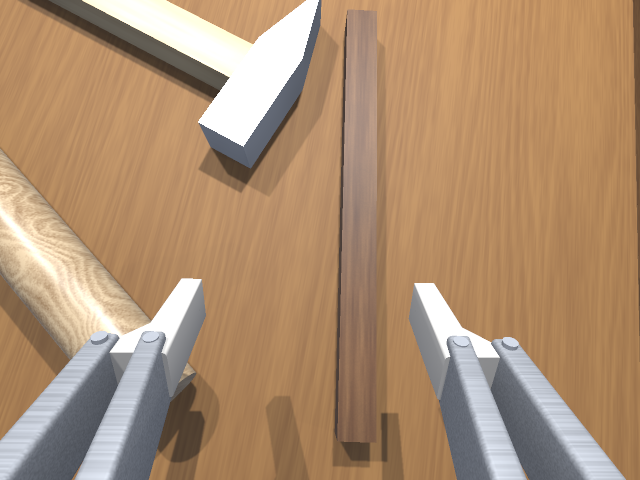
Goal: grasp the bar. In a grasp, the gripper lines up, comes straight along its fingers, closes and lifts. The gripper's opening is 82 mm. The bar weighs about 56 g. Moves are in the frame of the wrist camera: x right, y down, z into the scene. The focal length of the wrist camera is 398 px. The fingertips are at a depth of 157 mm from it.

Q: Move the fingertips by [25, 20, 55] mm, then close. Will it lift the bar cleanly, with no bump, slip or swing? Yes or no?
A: Yes

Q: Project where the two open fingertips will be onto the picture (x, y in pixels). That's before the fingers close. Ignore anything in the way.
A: [281, 320] and [434, 323]

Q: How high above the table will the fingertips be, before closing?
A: 13 mm
